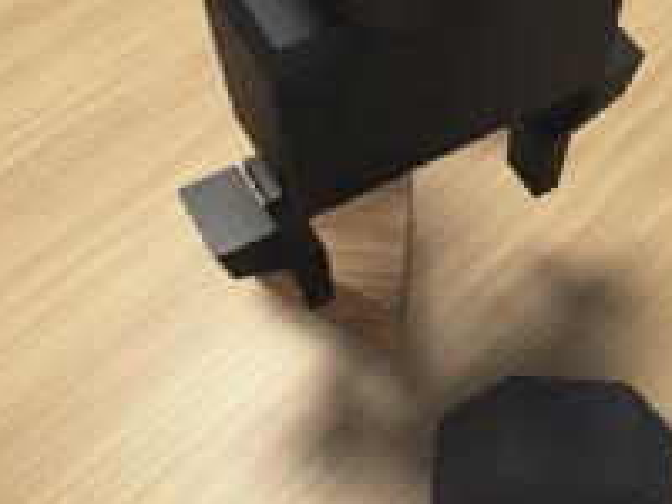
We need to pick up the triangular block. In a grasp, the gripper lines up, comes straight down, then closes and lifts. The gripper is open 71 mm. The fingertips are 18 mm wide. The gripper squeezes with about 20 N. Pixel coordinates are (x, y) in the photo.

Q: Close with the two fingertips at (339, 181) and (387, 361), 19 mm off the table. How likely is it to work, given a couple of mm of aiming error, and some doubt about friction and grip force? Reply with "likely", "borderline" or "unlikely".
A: likely
